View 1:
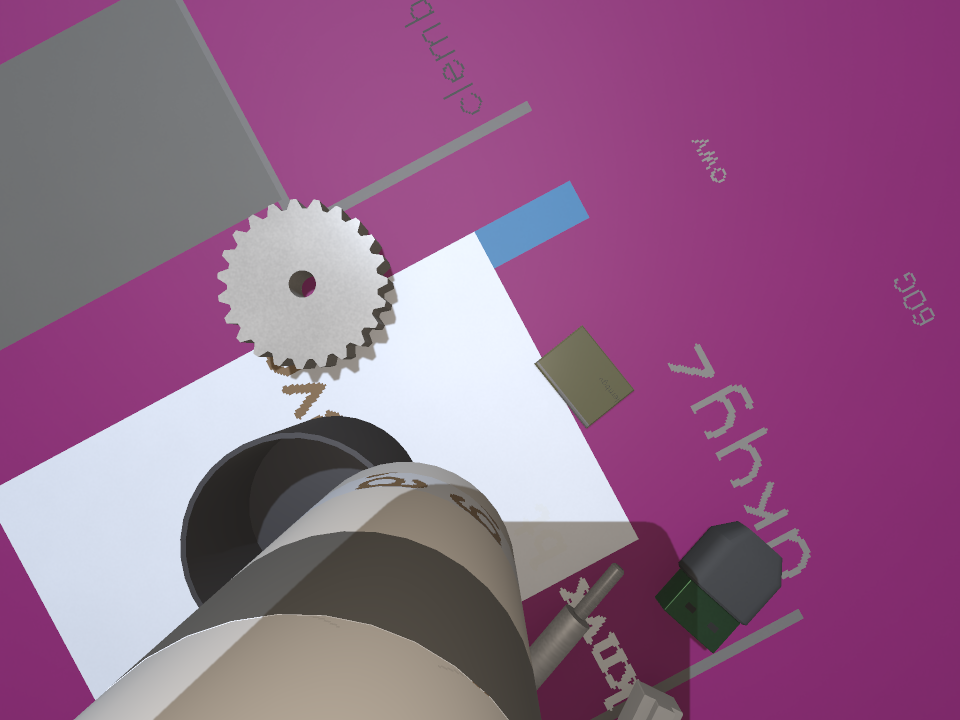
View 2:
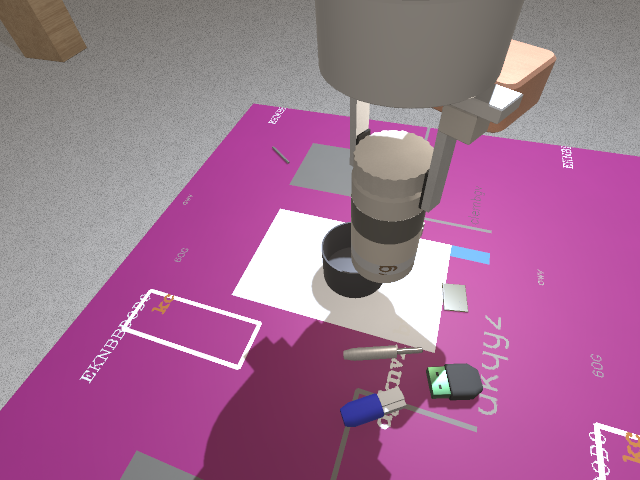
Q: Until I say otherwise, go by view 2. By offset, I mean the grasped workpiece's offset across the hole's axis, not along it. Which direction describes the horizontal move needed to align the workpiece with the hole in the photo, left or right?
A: Left

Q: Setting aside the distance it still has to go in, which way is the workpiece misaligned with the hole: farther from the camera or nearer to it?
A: Nearer
